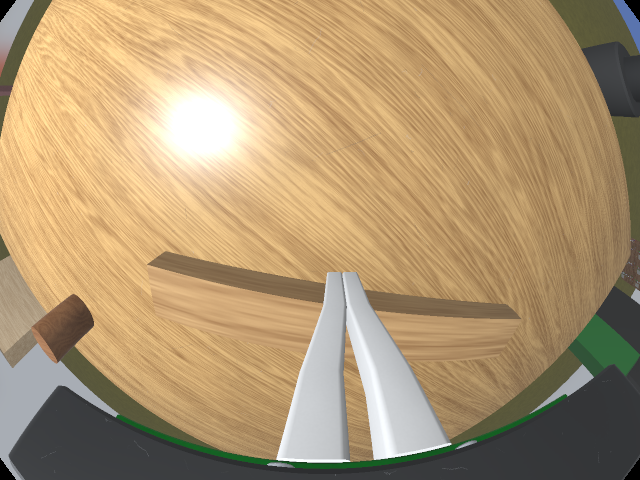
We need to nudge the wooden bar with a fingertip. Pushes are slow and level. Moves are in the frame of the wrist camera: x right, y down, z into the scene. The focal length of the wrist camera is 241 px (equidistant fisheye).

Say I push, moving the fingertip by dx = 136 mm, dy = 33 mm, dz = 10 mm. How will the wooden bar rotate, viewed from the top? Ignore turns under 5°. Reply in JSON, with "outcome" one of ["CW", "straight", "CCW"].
{"outcome": "straight"}

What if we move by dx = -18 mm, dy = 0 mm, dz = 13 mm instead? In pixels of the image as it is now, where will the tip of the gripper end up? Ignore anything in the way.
(309, 278)

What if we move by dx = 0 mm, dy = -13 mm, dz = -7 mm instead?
(343, 259)

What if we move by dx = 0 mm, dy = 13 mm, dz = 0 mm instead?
(341, 306)
